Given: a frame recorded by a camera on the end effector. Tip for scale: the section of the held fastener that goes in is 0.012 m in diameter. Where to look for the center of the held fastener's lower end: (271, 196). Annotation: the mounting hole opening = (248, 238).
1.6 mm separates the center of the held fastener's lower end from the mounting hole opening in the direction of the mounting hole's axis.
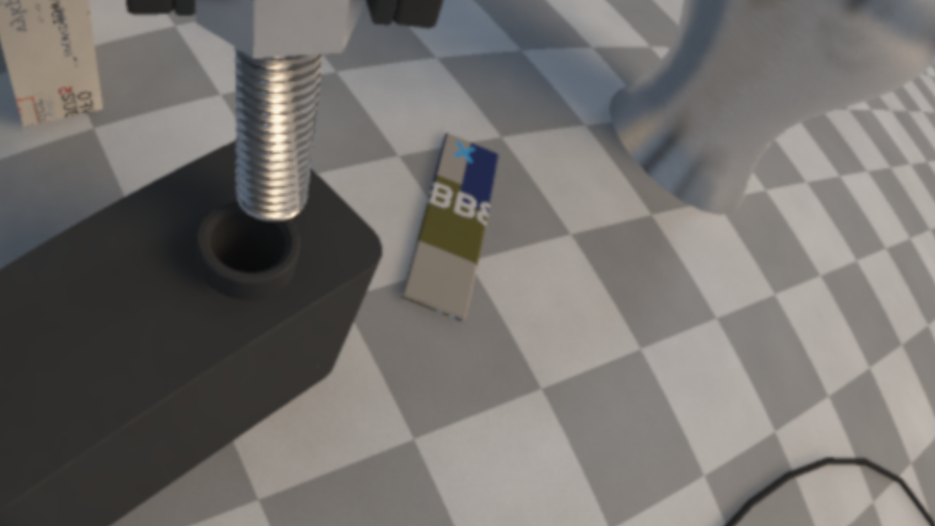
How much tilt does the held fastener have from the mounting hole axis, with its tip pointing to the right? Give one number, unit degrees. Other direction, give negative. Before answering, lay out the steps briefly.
Tip at (271, 196)
30 mm back along its center line: (278, 54)
If it were straight, that would be at (292, 60)
The difference has a component of 14.8 px to the left
At about 7.55 px/mm, that's 14.8 / 7.55 = 2.0 mm
Its top leans asin(2.0 / 30) = 4° that way, so its tip points to the right
Answer: +4
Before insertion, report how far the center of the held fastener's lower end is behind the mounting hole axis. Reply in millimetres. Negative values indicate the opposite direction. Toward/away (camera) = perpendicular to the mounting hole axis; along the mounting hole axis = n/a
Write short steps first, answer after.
Tip at (271, 196), mounting hole at (248, 238)
Gap along the axis ≈ 1.6 mm
Pushed straight in, it lands at (270, 202)
Its miss has a component of 38.5 px away from the viewer
Scale that way ≈ 4.63 px/mm
Offset = 38.5 / 4.63 = 8.3 mm
Answer: +8.3
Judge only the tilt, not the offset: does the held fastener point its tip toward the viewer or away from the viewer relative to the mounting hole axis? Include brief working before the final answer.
Tip at (271, 196)
30 mm back along its center line: (278, 54)
If it were straight, that would be at (292, 60)
The difference has a component of 4.6 px away from the viewer
At about 4.33 px/mm, that's 4.6 / 4.33 = 1.1 mm
Its top leans asin(1.1 / 30) = 2° that way, so its tip points toward the viewer
Answer: toward
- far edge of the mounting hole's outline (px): (252, 209)
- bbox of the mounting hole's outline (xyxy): [210, 209, 286, 269]
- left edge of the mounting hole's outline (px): (210, 233)
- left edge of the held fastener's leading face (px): (237, 193)
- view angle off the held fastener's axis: 42 degrees
